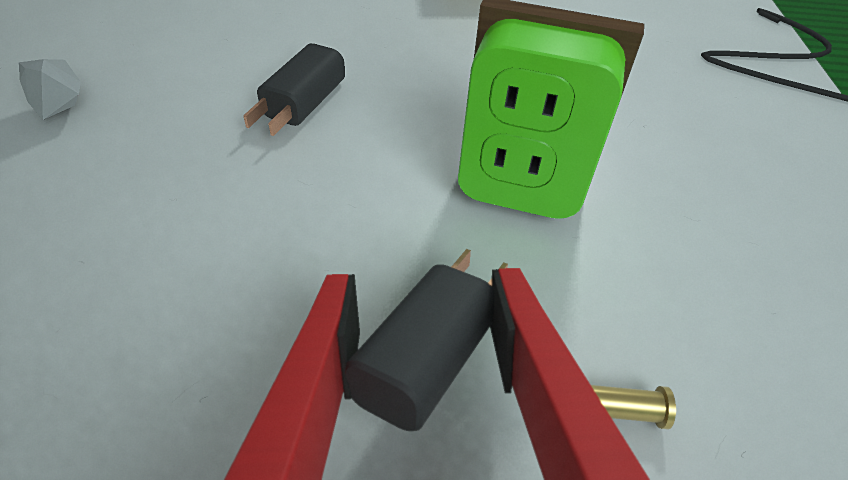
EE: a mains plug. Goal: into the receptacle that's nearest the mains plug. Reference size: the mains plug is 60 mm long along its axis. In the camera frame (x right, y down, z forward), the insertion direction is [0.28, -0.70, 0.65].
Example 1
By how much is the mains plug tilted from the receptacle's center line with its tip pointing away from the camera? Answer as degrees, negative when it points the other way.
7
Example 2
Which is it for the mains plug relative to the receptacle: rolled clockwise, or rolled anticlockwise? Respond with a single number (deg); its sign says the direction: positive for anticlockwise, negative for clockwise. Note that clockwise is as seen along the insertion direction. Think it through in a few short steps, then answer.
Across its tip, its midline runs from (466, 255) to (507, 270)
Matched to the receptacle, that would run from (466, 254) to (507, 272)
So it's rolled about 6° anticlockwise
Answer: 6
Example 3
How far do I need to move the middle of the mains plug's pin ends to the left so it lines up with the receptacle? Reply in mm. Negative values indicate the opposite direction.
-0.7
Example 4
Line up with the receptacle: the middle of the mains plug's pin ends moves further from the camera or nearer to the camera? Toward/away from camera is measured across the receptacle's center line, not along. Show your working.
Tip at (486, 263), receptacle at (517, 161)
Gap along the axis ≈ 46.2 mm
Pushed straight in, it lands at (512, 171)
Its miss has a component of 11.1 px further from the camera
Scale that way ≈ 2.15 px/mm
Offset = 11.1 / 2.15 = 5.2 mm
Answer: Nearer
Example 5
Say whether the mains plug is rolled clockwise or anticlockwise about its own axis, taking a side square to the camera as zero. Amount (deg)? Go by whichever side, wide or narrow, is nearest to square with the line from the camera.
Anticlockwise, 24 deg
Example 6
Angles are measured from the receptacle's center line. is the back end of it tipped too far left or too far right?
left
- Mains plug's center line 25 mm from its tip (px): (448, 311)
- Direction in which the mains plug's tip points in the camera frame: [0.51, -0.52, 0.69]
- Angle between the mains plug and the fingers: 33 deg
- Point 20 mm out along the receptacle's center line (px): (507, 197)
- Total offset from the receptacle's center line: 5.2 mm
